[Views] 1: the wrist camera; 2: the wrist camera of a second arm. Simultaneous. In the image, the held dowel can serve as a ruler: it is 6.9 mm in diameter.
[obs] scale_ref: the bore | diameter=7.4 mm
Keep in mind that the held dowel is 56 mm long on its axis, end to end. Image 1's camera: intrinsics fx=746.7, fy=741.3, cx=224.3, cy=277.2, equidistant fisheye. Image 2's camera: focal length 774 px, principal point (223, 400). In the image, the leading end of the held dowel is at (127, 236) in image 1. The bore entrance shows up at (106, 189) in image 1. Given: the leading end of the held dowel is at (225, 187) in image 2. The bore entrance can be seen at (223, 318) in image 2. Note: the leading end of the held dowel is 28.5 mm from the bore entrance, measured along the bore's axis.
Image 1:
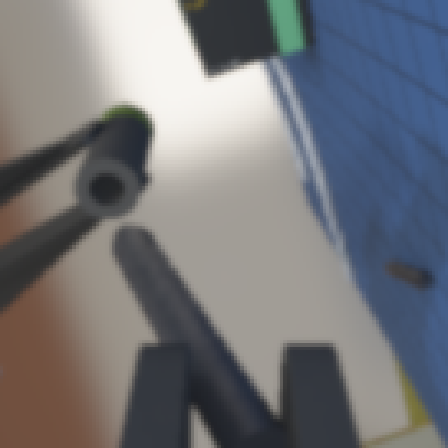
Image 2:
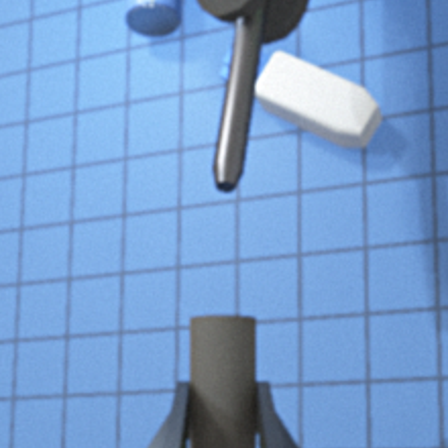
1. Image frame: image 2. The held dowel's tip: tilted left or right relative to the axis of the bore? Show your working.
Tip at (225, 187)
30 mm back along its center line: (243, 72)
If it were straight, that would be at (225, 44)
The difference has a component of 18.6 px right
At about 4.62 px/mm, that's 18.6 / 4.62 = 4.0 mm
Its tail end leans asin(4.0 / 30) = 8° that way, so its tip points left
Final answer: left
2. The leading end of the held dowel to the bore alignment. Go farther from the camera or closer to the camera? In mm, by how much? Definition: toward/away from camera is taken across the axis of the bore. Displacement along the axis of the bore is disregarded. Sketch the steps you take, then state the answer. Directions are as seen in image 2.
Image 2: tip at (225, 187), bore at (223, 318)
Image 1: tip at (127, 236), bore at (106, 189)
Let g be the gap along the axis, d the offset away from image 2's camera, and s the offset to the right in image 2
s ≈ 0.4 mm
In image 2 it looks 27.4 mm out along the axis: 0.99 g - 0.1 d = 27.4
In image 1 it looks 6.0 mm out along the axis: 0.45 g - 0.76 d + 0.47 s = 6.0
Solving: g = 28.6 mm, d = 9.3 mm
Final answer: closer, 9.3 mm
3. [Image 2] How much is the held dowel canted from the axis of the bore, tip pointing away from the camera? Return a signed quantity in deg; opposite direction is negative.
-19
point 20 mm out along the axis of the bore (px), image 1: (91, 240)
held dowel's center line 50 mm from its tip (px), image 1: (240, 422)
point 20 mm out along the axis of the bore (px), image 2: (223, 217)
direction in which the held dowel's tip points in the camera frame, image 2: [-0.13, 0.94, -0.32]
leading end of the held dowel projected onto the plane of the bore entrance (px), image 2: (225, 322)
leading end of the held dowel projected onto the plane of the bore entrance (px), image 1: (144, 164)
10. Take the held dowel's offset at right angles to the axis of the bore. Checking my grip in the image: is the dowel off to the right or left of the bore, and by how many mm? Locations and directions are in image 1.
Right, 5.7 mm
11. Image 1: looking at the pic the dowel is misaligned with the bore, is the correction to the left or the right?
to the left
